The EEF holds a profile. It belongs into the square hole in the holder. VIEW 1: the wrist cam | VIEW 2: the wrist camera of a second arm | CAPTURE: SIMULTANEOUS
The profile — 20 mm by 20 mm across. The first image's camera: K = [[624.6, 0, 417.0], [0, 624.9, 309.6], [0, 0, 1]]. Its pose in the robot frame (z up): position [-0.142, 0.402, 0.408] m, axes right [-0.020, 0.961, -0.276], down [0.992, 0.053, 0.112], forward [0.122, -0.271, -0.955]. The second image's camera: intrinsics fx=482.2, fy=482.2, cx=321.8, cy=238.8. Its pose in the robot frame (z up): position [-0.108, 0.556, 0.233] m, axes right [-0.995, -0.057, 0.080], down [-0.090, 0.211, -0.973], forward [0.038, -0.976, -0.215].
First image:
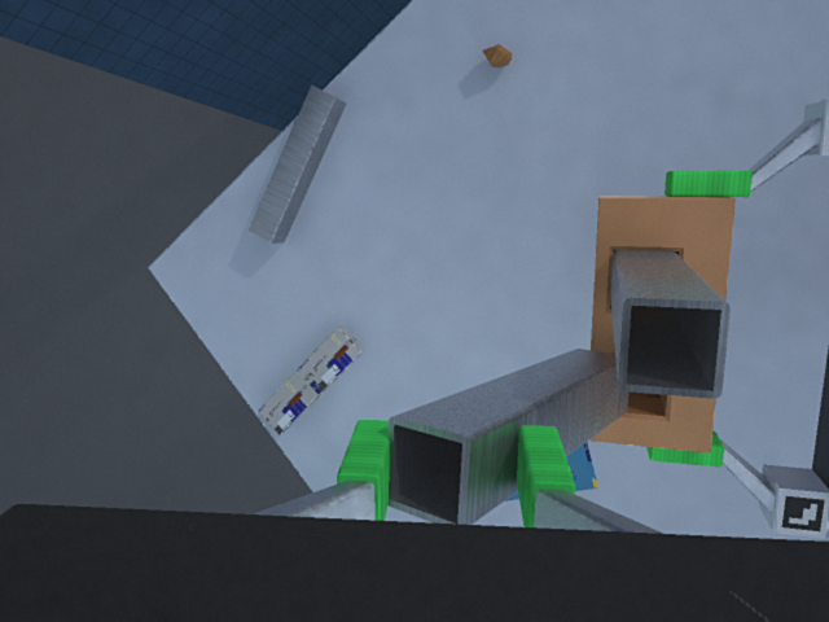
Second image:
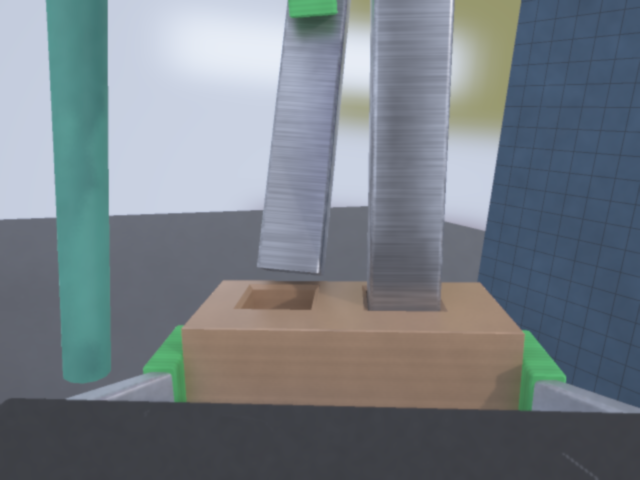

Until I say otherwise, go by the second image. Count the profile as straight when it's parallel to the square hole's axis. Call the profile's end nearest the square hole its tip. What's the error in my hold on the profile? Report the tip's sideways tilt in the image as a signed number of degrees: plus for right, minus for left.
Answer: -8°
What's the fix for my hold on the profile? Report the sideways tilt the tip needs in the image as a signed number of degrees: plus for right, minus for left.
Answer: 8°
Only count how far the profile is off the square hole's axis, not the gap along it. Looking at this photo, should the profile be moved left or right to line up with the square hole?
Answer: It should be moved left.
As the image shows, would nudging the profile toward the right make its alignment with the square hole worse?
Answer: Yes
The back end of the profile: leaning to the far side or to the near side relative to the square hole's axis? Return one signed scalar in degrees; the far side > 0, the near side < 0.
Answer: 18
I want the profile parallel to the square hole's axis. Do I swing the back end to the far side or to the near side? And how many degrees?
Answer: 18 degrees to the near side
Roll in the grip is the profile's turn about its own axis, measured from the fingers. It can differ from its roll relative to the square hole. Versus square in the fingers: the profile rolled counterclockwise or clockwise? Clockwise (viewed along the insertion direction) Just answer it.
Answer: Clockwise
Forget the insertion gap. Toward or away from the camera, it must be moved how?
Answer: Toward the camera
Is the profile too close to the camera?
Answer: No.
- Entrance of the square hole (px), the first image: [636, 386]
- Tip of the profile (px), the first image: [600, 380]
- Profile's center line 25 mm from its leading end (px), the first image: [573, 395]
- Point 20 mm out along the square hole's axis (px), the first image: [639, 406]
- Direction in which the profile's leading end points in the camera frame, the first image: [0.57, -0.08, 0.81]
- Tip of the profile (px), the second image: [292, 271]
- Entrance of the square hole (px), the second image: [279, 296]
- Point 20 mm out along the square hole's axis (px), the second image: [277, 231]
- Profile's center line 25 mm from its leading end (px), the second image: [299, 197]
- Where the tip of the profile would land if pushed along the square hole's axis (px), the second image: [292, 284]
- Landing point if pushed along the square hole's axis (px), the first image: [600, 377]
